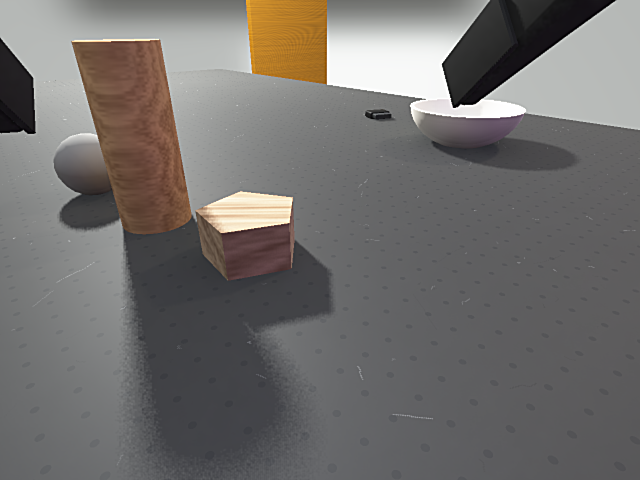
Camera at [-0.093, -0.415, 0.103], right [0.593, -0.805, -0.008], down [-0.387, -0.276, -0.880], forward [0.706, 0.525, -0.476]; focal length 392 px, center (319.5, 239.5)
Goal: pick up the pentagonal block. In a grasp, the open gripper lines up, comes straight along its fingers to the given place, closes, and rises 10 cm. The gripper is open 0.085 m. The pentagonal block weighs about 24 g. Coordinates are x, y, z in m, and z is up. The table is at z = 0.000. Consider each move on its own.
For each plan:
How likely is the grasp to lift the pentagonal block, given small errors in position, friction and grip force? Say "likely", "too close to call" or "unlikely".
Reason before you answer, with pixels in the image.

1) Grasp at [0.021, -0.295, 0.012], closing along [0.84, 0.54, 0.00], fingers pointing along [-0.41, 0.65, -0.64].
Open fingertips: [238, 302] and [275, 211]
Their height above the table: 0.012 m
Way in: clear.
The fingers overlap it by 0.019 m from their tips.
Width at the pads: 0.039 m
Once gripped, the pads press on it about 20° from head-on.
Weight: about 24 g
Center of mass: [250, 232]
The pads can hold that.
Answer: likely

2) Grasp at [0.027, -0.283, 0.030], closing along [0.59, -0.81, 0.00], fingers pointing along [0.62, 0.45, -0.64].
Open fingertips: [158, 202] and [335, 201]
Their height above the table: 0.030 m
Way in: clear.
Between the pads: nothing. They close 0.001 m to the side of it.
Answer: unlikely

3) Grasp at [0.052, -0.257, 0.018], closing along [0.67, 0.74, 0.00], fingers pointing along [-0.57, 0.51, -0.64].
Open fingertips: [247, 173] and [254, 229]
Their height above the table: 0.018 m
Way in: a finger hits the pentagonal block at [287, 215].
Answer: unlikely

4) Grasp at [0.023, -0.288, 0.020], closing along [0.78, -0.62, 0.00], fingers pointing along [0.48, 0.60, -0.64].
Open fingertips: [157, 238] and [335, 216]
Their height above the table: 0.020 m
Way in: clear.
The fingers overlap it by 0.014 m from their tips.
Width at the pads: 0.040 m
Once gripped, the pads press on it about 20° from head-on.
Weight: about 24 g
Center of mass: [250, 232]
The pads can hold that.
Answer: likely

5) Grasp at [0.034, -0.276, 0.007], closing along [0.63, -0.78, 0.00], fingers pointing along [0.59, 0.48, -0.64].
Open fingertips: [171, 237] and [332, 232]
Their height above the table: 0.007 m
Way in: clear.
The fingers overlap it by 0.035 m from their tips.
Width at the pads: 0.047 m
Once gripped, the pads press on it head-on.
Weight: about 24 g
Center of mass: [250, 232]
The pads can hold that.
Answer: likely

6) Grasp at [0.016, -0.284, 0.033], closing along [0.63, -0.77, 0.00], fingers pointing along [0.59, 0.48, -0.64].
Open fingertips: [137, 205] and [324, 200]
Their height above the table: 0.033 m
Way in: clear.
Between the pads: nothing. They close 0.005 m to the side of it.
Answer: unlikely
